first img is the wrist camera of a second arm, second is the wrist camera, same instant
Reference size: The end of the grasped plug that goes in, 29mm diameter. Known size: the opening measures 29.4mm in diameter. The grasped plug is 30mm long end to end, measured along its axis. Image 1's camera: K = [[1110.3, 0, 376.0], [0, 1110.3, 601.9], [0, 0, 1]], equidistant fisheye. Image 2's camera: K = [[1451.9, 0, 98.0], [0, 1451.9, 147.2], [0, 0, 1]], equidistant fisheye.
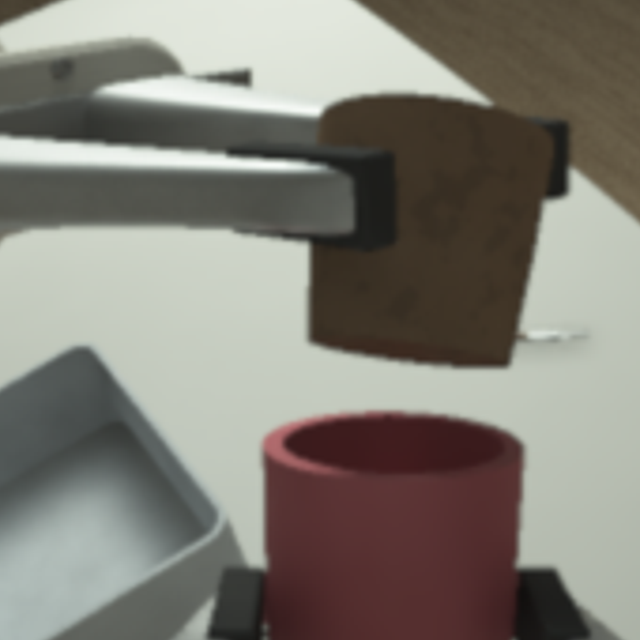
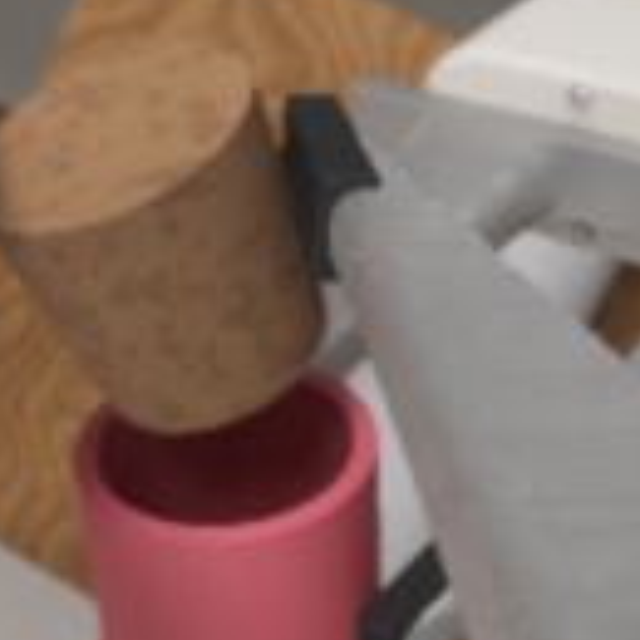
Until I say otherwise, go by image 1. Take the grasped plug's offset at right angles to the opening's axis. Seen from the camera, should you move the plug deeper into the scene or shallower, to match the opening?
Deeper

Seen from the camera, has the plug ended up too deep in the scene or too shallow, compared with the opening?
Too shallow

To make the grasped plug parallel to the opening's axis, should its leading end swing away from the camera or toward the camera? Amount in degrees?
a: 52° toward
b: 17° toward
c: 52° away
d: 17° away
d

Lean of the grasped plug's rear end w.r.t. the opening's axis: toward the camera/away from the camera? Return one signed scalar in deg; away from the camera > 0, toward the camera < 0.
+17

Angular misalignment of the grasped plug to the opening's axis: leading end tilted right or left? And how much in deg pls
Left, 6°

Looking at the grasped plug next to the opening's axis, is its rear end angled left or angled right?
Right
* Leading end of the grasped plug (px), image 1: (408, 353)
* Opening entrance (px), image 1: (393, 441)
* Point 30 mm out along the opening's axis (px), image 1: (398, 212)
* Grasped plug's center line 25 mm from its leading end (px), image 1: (432, 166)
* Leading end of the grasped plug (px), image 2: (214, 343)
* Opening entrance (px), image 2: (224, 443)
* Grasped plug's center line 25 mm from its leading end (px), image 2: (124, 166)
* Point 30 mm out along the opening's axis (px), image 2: (200, 207)
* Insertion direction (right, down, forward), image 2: [0.13, 0.90, 0.42]
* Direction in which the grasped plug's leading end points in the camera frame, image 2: [0.40, 0.78, 0.48]
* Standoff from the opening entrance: 12.1 mm
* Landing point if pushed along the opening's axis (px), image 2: (223, 432)
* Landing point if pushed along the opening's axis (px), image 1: (406, 444)

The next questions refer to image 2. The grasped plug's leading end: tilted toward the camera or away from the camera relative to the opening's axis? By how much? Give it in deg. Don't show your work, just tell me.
Away, 7°
